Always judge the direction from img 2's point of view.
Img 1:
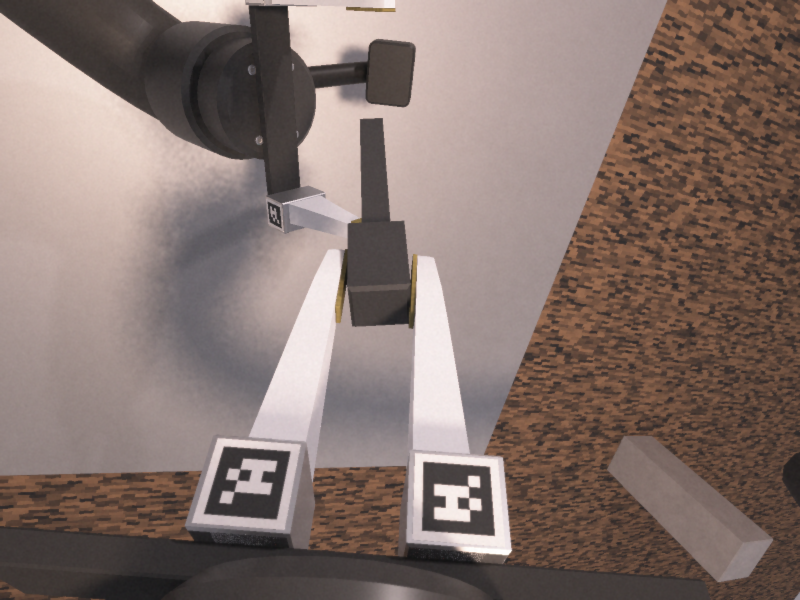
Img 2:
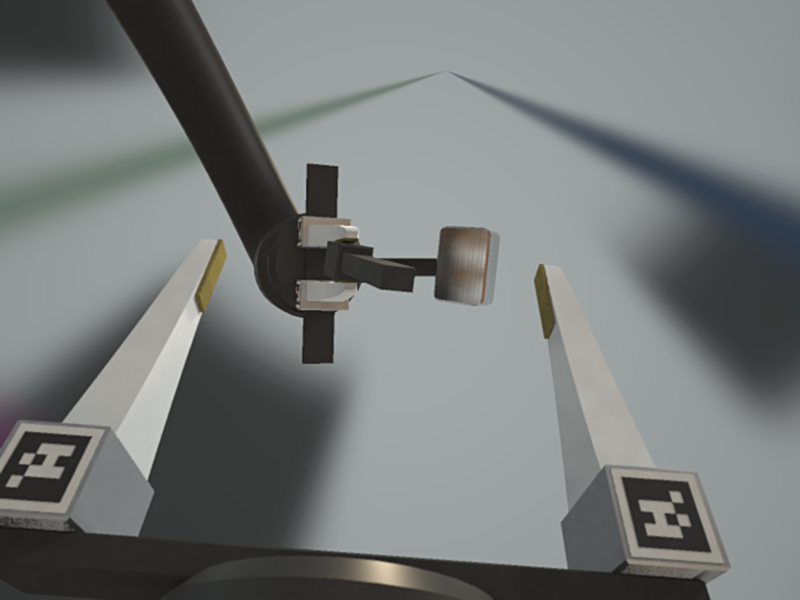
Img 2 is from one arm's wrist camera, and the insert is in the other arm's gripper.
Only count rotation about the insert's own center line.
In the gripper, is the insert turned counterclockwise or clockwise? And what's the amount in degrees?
4 degrees clockwise
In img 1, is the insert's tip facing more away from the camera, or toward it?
Away
